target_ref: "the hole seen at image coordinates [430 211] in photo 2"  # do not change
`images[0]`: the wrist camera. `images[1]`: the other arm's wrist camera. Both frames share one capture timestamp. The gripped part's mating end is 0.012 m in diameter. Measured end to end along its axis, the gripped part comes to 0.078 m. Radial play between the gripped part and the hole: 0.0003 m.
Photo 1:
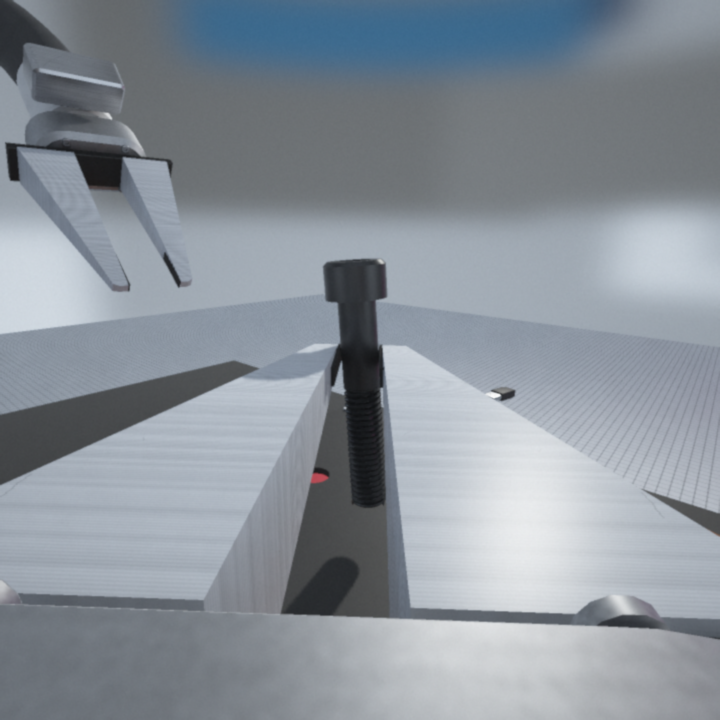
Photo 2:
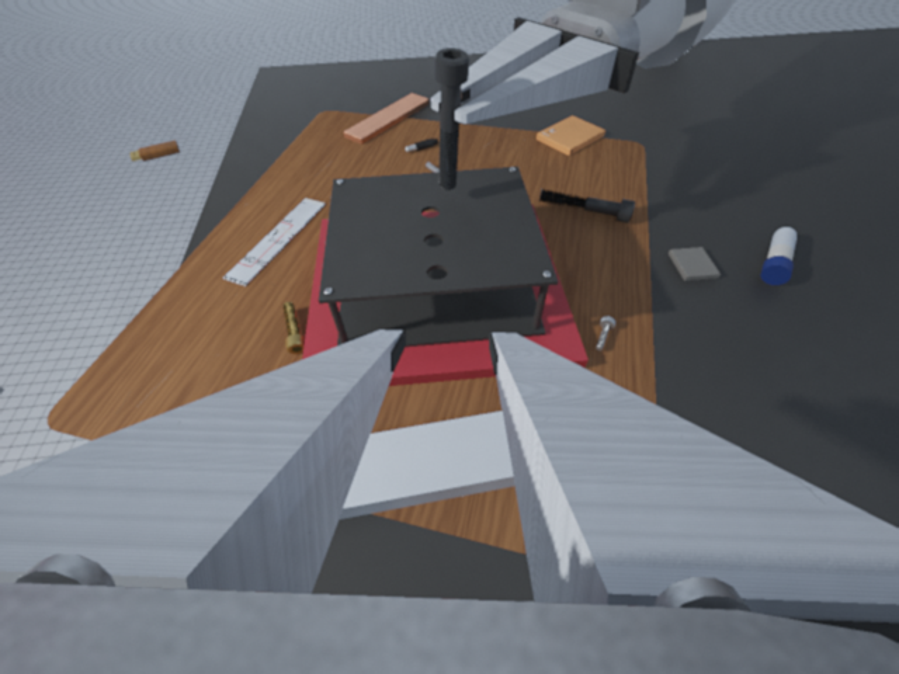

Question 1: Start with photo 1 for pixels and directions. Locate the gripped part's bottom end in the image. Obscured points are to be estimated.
(369, 498)
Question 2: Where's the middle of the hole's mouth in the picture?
(368, 501)
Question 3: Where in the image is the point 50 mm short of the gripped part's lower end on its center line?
(360, 354)
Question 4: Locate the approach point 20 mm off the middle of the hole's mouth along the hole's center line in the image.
(369, 453)
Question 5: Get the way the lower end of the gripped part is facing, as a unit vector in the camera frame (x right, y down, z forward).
[0.06, 0.97, 0.24]
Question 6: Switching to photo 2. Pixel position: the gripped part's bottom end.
(447, 185)
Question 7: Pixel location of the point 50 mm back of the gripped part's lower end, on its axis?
(450, 109)
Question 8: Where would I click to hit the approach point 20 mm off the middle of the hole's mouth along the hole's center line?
(428, 185)
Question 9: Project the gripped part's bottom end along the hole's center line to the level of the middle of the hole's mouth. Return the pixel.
(448, 200)
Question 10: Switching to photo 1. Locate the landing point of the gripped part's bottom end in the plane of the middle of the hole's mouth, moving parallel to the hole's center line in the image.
(368, 529)
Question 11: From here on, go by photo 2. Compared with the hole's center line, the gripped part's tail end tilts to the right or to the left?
Right
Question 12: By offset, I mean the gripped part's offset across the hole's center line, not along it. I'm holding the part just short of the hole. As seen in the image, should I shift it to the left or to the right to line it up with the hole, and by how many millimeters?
To the left, 12.2 mm
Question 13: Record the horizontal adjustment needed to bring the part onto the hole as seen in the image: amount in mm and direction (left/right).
12.2 mm left
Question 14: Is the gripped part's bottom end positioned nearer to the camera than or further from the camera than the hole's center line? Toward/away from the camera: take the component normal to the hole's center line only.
Further
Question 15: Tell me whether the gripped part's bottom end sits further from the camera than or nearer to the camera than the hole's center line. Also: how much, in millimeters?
Further, 11.5 mm
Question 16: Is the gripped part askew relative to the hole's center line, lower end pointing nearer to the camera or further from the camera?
Further
